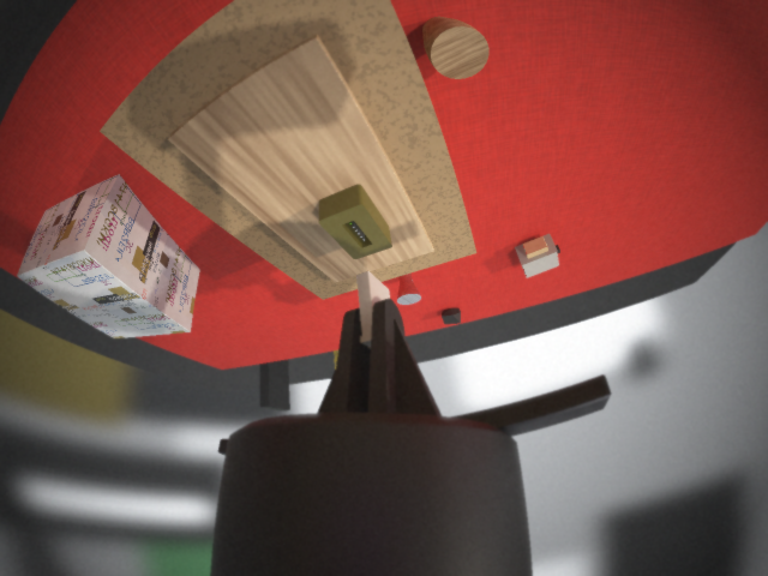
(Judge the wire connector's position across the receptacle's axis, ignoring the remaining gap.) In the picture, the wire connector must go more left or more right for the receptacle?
More left
